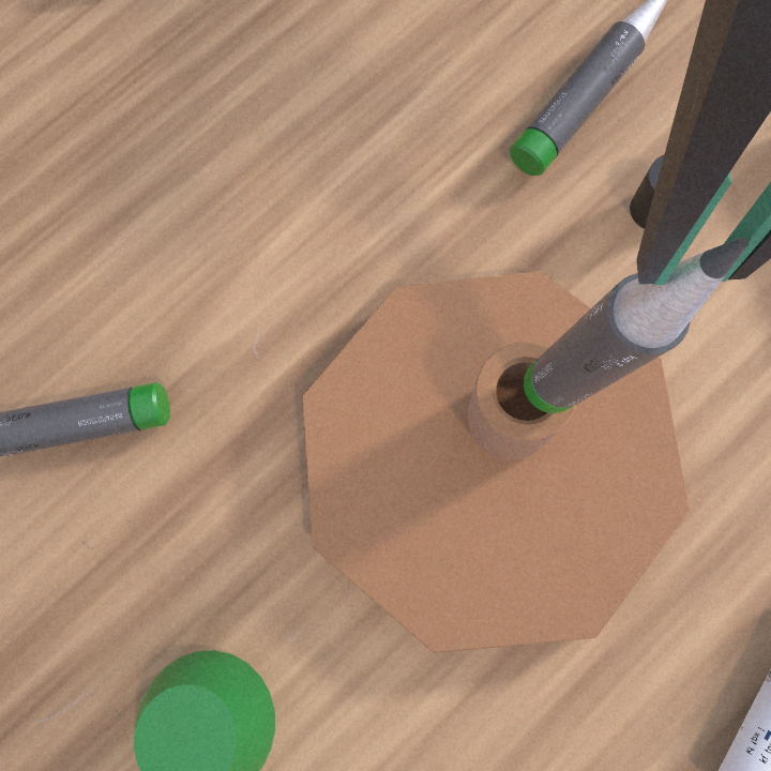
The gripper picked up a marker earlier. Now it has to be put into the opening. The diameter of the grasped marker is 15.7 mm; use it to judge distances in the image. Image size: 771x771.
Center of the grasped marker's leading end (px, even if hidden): (551, 385)
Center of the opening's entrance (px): (526, 390)
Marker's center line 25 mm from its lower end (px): (579, 364)
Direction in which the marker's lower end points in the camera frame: [-0.06, 0.21, 0.98]
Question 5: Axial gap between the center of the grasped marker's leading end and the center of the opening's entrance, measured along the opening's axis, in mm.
Unclear when looking along the axis: roughly 0 to 10 mm. A look from the side would settle it.
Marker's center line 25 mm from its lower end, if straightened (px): (568, 361)
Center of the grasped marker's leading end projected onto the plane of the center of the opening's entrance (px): (549, 388)
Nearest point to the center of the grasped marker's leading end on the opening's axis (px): (528, 387)
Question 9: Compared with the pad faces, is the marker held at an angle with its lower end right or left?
Left
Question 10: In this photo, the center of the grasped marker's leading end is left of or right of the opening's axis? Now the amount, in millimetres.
6.2 mm right
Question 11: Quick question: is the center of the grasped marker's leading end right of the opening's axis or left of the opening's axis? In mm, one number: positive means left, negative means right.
-6.2
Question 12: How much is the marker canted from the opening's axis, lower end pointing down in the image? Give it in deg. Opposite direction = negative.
-1
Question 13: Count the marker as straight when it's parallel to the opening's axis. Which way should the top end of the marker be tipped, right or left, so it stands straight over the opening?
It should be tipped left.
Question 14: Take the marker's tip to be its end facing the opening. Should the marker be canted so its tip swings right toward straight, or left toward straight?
Right
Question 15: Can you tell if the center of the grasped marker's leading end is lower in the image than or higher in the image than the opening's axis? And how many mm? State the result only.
0.5 mm higher
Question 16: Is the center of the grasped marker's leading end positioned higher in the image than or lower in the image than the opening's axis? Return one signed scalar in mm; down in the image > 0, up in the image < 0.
-0.5
